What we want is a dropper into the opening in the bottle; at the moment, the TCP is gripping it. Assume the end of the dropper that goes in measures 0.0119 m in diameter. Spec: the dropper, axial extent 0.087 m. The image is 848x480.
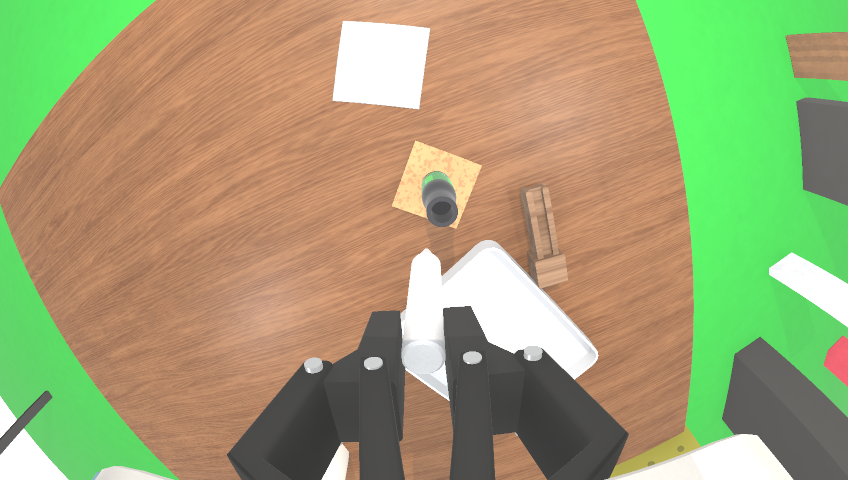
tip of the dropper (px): (426, 250)
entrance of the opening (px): (442, 212)
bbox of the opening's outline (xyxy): [431, 201, 453, 222]
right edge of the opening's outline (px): (453, 210)
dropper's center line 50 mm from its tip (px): (425, 299)
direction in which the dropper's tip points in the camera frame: [0.02, -0.35, 0.94]
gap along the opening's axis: 38.6 mm
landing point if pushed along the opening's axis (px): (425, 227)

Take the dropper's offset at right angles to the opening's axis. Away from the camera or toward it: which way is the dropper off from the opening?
away

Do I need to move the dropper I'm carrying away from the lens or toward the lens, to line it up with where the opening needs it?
I need to move it toward the lens.

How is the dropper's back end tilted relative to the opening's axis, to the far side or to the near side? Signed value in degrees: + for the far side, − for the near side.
1
